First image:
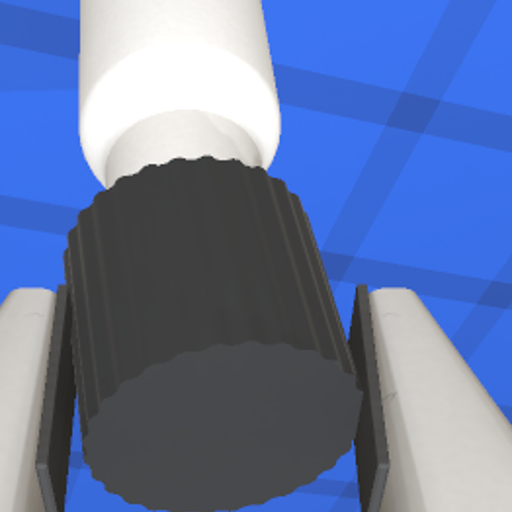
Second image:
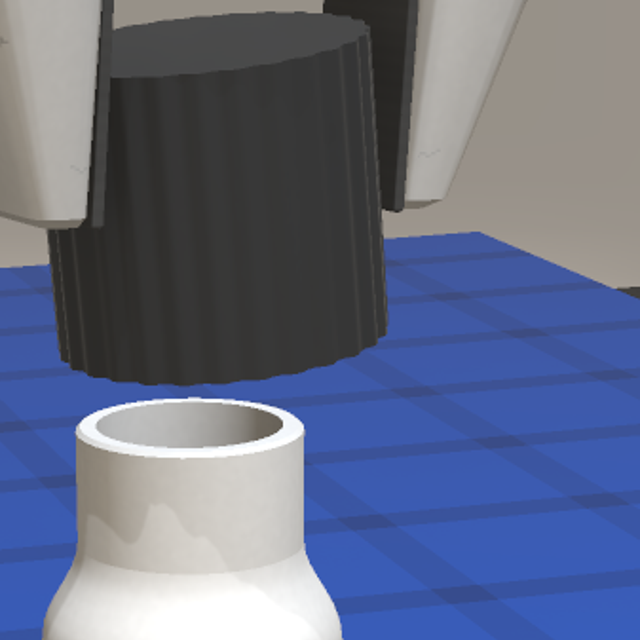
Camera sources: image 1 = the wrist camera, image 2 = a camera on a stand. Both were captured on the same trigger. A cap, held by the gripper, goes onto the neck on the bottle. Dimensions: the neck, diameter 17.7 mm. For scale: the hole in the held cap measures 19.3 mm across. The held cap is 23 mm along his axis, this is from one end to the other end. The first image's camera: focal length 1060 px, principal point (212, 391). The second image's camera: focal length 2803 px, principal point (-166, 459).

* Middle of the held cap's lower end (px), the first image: (188, 255)
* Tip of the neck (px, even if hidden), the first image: (188, 232)
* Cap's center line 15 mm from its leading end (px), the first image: (212, 370)
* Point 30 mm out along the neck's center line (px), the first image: (207, 463)
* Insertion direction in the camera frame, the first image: [-0.07, -0.79, 0.61]
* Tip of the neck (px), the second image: (189, 424)
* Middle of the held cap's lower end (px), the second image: (222, 337)
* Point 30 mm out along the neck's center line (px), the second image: (185, 37)
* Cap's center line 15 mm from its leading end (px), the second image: (206, 144)
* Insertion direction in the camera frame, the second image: [0.04, 0.97, 0.26]
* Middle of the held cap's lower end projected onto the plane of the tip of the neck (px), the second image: (222, 434)
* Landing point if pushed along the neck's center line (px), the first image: (184, 204)
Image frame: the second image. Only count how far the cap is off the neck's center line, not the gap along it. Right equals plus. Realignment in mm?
-2.6 mm
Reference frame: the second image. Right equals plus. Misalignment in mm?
2.6 mm
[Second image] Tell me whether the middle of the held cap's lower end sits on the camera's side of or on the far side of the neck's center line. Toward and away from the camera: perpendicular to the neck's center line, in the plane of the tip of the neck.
Camera's side
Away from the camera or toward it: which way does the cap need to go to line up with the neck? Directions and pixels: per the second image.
away
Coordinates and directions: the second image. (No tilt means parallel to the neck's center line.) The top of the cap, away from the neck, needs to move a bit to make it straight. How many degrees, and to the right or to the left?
4° to the right
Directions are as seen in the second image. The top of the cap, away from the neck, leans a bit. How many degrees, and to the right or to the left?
4° to the left
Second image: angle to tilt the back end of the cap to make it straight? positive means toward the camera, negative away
-3°
